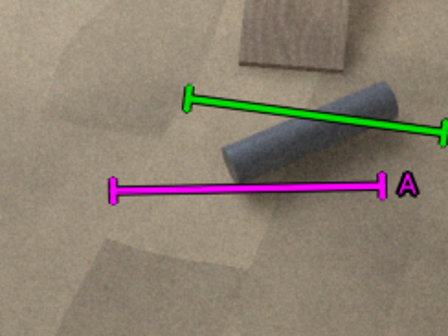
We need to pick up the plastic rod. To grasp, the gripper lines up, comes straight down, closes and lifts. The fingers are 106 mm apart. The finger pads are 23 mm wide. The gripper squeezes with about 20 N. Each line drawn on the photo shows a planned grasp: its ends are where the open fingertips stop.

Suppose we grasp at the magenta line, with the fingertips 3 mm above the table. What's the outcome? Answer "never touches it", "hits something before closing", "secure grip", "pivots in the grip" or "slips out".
slips out
